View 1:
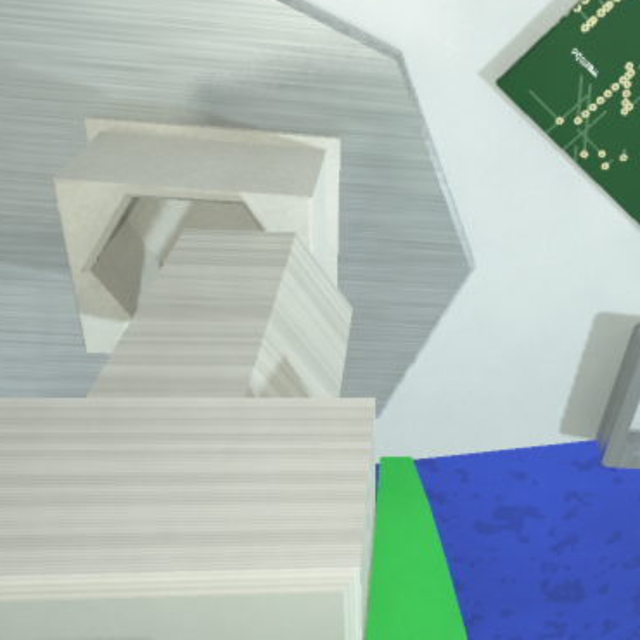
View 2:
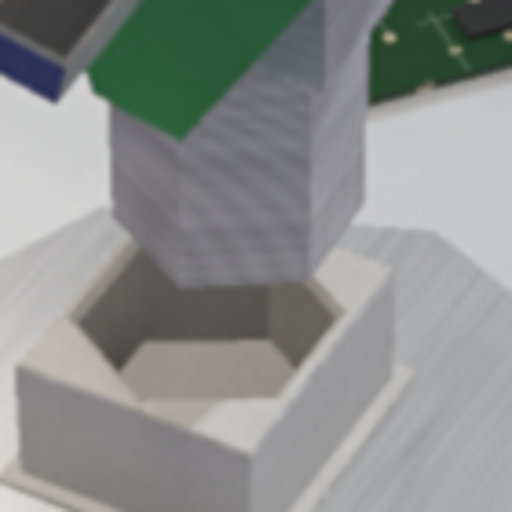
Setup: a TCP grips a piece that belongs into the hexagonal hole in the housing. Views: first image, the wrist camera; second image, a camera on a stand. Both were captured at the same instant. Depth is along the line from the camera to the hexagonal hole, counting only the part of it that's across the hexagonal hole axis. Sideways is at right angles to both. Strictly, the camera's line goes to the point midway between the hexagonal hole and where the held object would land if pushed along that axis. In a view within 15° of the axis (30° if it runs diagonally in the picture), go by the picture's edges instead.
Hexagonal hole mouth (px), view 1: x=193, y=279
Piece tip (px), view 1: x=248, y=307
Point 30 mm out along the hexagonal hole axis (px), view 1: x=118, y=429
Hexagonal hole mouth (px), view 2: x=206, y=315
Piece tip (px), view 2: x=238, y=209
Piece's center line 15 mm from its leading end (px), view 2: x=237, y=106
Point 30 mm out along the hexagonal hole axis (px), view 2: x=204, y=109
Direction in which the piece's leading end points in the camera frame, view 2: [0.02, 0.65, 0.76]
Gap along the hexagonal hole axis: 7.7 mm
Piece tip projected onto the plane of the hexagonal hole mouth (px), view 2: x=238, y=260
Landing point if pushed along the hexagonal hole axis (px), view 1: x=259, y=276
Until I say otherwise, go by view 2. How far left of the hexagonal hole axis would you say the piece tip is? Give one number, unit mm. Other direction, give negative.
-3.6
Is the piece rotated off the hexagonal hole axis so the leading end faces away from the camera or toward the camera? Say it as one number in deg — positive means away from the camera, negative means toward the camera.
0
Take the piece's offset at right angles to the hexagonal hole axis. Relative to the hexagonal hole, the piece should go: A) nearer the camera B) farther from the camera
A
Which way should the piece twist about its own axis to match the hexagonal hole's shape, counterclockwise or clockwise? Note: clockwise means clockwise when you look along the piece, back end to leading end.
Clockwise
